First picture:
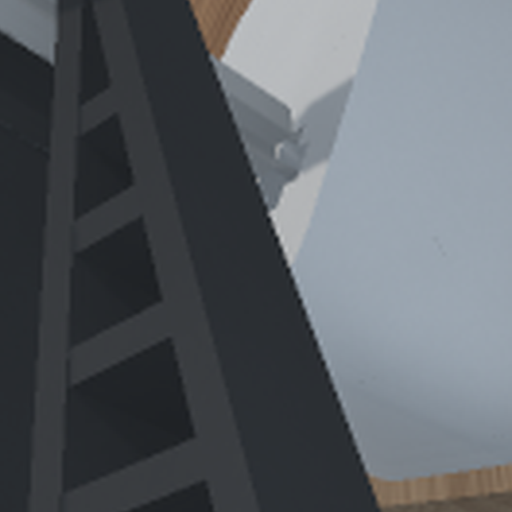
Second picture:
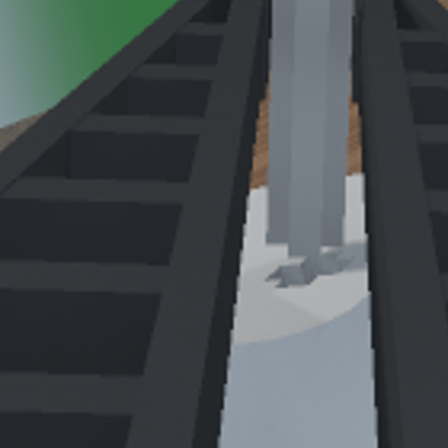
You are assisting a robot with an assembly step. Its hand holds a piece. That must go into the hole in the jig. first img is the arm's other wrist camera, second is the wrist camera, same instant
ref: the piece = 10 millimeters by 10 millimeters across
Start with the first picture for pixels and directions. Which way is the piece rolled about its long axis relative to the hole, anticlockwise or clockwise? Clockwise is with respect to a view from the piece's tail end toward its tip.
Anticlockwise

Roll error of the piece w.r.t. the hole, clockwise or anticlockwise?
Anticlockwise

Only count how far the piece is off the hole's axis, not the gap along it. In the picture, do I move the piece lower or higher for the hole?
Move it lower in the picture.

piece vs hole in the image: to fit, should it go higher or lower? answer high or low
low

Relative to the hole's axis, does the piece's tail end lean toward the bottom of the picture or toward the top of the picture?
Up

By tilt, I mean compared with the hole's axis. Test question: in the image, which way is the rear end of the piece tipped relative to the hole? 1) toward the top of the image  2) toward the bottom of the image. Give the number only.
1

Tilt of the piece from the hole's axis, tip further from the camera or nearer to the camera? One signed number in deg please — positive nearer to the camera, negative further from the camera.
-20

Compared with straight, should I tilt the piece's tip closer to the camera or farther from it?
Closer to the camera.

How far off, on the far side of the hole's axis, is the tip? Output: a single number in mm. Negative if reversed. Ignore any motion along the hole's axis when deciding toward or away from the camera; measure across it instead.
2

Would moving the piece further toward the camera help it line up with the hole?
Yes
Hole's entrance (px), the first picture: (280, 172)
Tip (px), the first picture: (259, 141)
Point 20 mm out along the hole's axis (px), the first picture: (132, 95)
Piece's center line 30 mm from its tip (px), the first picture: (73, 19)
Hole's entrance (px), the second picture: (309, 269)
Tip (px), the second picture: (305, 237)
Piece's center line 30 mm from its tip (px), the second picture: (312, 20)
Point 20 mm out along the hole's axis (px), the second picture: (272, 118)
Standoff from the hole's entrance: 3 mm
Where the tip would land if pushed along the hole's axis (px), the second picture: (311, 261)
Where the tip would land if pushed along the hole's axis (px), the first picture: (282, 153)
